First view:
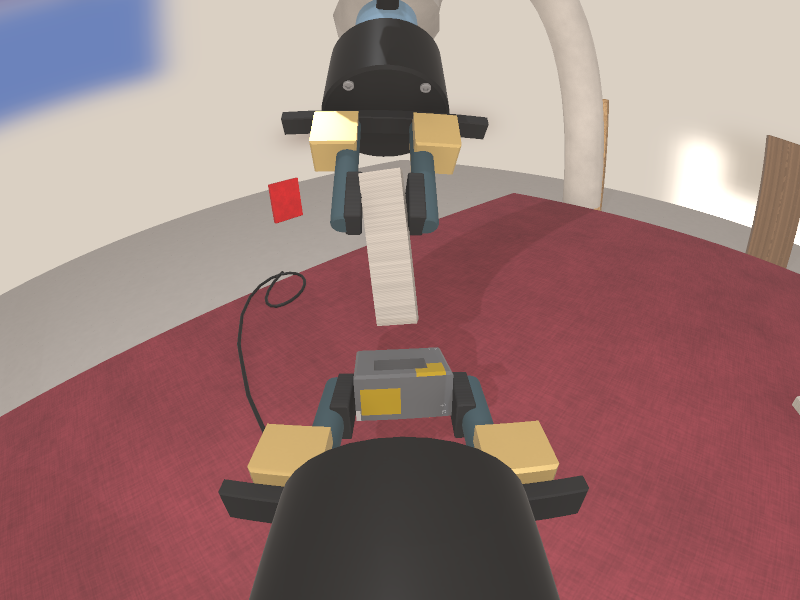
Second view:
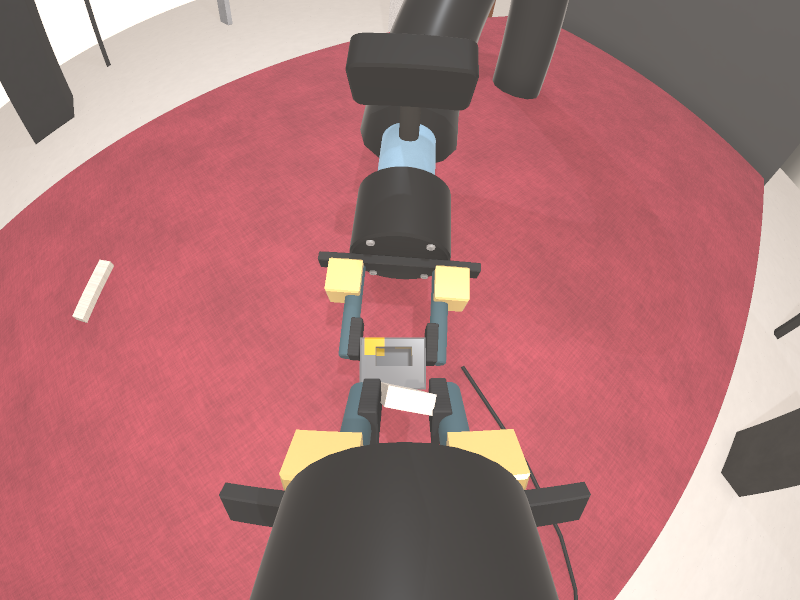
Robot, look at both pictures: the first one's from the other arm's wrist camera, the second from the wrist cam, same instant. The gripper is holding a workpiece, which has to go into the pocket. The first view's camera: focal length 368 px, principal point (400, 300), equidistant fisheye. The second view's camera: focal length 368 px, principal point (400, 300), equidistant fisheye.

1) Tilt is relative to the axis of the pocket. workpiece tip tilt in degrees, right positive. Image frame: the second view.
-4.9
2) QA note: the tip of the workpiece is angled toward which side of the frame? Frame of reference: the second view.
Left
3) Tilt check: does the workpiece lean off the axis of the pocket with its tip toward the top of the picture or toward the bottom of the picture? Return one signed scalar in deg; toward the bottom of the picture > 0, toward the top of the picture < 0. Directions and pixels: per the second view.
-0.2
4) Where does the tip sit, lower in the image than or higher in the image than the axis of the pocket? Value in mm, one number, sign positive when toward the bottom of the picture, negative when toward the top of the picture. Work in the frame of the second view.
18.4
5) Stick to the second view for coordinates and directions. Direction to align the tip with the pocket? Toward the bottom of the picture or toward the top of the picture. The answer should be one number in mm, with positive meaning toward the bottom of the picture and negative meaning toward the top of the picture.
-18.4
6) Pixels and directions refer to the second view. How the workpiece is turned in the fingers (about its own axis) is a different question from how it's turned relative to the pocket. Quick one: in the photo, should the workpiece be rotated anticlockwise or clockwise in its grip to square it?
It should be rotated anticlockwise in its grip.
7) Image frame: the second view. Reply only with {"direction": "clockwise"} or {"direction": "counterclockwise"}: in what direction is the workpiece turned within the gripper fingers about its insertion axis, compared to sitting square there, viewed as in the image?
{"direction": "clockwise"}
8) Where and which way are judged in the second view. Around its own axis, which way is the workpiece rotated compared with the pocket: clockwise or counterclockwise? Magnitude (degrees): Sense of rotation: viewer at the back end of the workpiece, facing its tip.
clockwise, 11.6°
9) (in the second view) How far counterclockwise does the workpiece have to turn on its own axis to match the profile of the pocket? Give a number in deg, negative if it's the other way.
11.6
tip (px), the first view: (398, 322)
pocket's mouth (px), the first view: (400, 364)
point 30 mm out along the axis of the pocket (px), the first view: (397, 284)
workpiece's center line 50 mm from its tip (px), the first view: (383, 199)
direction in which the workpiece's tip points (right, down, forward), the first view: [0.11, 0.97, 0.21]
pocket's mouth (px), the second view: (393, 356)
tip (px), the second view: (392, 391)
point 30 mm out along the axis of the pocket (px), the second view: (394, 352)
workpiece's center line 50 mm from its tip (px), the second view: (406, 398)
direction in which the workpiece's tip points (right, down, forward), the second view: [-0.12, 0.20, 0.97]
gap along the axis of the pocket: 11.2 mm
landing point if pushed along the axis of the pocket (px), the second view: (392, 390)
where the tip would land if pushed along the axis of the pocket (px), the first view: (398, 347)
